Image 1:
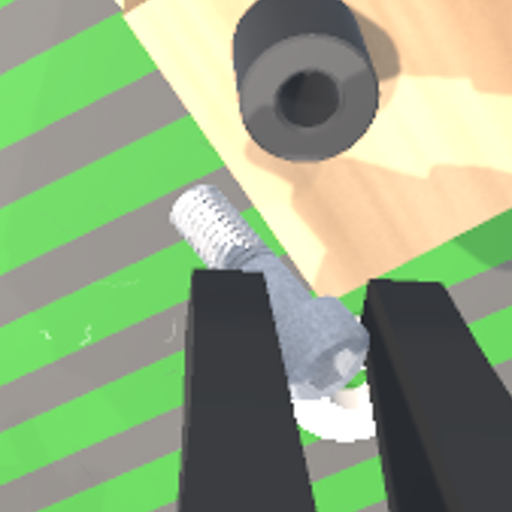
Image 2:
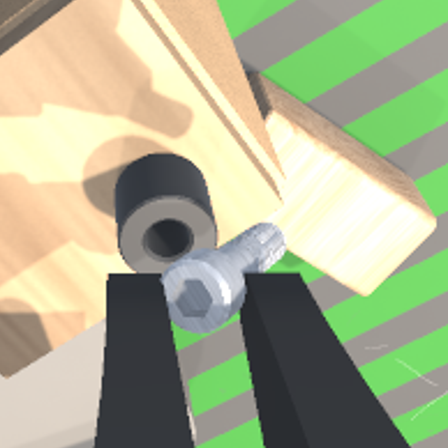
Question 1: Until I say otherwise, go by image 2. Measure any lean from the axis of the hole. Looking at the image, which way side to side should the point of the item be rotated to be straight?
Left
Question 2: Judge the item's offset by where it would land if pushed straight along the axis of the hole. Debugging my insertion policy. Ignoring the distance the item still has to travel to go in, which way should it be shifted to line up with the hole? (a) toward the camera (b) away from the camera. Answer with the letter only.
b
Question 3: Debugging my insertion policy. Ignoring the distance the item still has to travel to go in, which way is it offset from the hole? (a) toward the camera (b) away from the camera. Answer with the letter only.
a
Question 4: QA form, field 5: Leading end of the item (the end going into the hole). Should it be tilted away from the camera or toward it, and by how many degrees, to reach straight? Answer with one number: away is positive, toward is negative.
-21°
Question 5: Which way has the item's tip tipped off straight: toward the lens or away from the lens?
Away from the lens, by 21°.
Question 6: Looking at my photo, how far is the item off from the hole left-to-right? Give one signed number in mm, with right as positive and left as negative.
+14 mm
